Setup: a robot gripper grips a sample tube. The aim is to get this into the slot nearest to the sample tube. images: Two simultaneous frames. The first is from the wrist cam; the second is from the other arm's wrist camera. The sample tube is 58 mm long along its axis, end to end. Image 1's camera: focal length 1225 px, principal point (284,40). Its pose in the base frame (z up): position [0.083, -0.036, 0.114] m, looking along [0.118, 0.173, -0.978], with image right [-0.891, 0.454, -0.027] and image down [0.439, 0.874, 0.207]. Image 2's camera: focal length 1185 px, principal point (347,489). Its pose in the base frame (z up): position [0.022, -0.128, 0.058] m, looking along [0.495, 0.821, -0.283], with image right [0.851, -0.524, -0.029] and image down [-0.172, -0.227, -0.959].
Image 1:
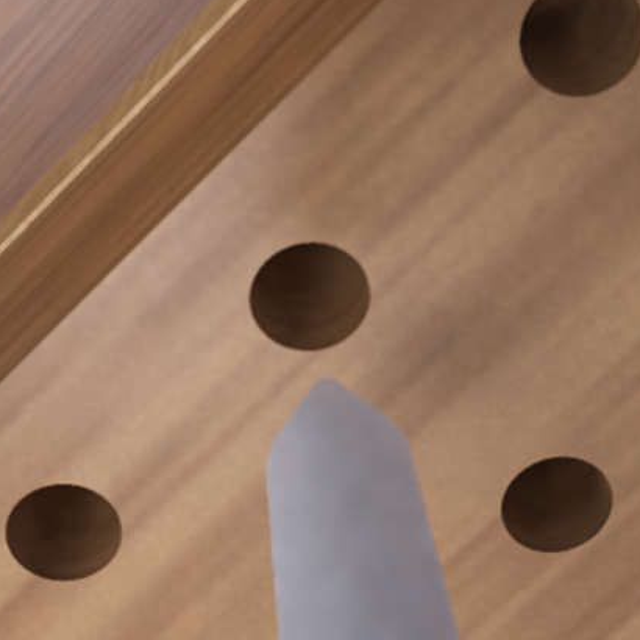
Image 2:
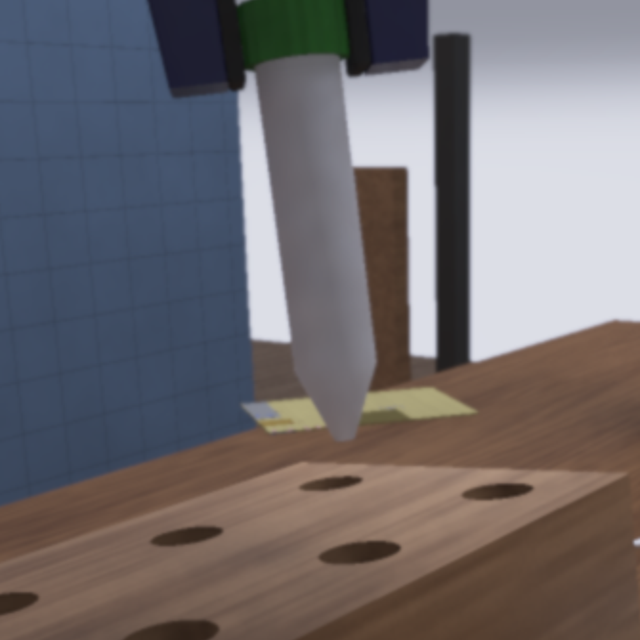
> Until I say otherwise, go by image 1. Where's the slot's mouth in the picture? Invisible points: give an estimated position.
(310,297)

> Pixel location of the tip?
(326,392)

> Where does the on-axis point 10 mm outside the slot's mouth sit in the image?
(319,351)

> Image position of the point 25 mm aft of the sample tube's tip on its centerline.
(362,607)

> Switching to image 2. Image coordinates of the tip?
(344,439)

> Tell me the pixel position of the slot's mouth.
(359,552)

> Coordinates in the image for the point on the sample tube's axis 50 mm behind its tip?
(297,66)

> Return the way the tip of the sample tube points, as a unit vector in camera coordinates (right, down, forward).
[0.12, 0.97, 0.20]

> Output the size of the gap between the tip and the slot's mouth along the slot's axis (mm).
16.5 mm

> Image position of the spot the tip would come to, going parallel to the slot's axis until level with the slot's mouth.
(359,552)

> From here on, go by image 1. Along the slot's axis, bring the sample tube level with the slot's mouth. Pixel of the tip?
(310,297)

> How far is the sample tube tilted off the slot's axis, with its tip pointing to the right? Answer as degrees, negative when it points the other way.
0
